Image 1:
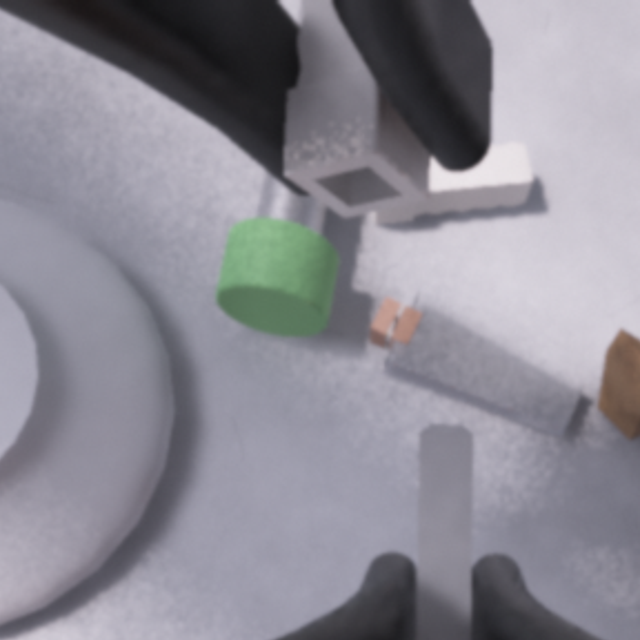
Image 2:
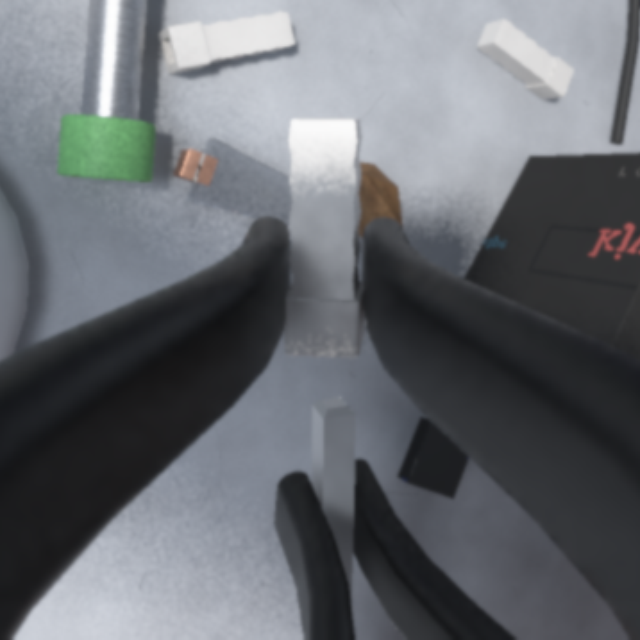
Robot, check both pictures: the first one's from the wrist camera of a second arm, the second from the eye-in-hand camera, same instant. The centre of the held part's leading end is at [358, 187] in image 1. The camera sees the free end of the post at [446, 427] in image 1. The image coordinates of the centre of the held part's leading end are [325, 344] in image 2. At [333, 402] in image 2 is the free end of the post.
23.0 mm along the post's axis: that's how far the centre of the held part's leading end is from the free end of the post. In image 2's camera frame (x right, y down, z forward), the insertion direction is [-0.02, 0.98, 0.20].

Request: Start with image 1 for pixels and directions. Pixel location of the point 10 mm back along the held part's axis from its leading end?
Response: [361, 103]

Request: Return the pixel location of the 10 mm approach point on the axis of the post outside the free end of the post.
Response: [447, 354]

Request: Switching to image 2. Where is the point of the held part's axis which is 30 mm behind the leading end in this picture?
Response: [326, 169]

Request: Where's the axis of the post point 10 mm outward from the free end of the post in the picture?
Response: [334, 358]

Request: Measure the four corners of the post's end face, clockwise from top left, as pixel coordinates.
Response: [320, 399], [339, 396], [346, 405], [327, 408]

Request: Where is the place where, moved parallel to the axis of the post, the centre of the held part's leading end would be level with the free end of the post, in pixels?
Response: [324, 466]

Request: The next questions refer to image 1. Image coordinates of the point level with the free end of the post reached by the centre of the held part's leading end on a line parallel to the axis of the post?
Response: [354, 389]

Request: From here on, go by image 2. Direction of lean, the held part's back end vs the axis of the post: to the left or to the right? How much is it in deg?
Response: 0 degrees

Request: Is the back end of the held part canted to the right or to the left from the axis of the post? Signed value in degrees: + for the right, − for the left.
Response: 0

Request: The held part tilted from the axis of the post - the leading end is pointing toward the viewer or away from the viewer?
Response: toward

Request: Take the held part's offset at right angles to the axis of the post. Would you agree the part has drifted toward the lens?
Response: Yes

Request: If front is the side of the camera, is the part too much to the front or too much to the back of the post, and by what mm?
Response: Too much to the front, 24.5 mm.

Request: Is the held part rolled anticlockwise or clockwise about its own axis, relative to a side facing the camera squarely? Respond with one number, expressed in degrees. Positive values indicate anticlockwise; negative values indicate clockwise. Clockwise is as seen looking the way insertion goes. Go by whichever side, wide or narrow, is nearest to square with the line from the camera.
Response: -7

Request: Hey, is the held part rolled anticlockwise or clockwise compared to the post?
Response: clockwise

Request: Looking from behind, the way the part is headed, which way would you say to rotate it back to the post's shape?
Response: Counterclockwise.

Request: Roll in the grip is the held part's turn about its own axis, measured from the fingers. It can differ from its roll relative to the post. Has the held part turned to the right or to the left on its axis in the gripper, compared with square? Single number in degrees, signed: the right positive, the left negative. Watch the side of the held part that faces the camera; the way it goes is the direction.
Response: -7

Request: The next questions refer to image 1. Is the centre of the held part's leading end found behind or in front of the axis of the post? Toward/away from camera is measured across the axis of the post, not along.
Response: in front

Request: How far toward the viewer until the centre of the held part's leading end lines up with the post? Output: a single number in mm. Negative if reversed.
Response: -21.8
